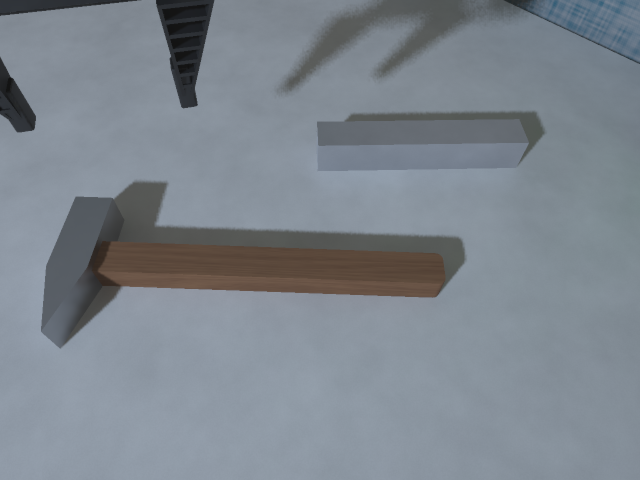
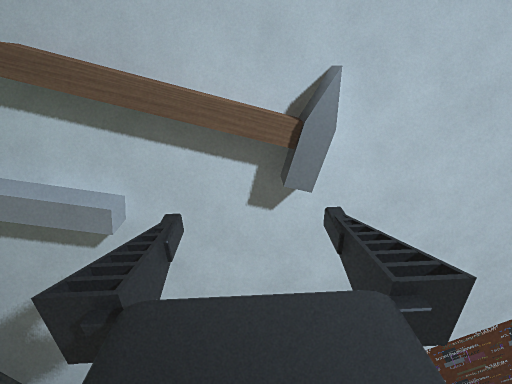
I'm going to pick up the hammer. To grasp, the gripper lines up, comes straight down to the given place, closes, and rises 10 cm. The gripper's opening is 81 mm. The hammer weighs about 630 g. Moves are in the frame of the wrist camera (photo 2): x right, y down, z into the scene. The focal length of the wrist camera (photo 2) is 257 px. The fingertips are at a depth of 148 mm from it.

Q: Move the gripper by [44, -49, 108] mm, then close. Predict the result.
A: It swings in the fingers, since they grip too far from its center of mass.

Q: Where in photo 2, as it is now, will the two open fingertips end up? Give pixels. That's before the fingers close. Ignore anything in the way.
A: [258, 159] and [339, 156]
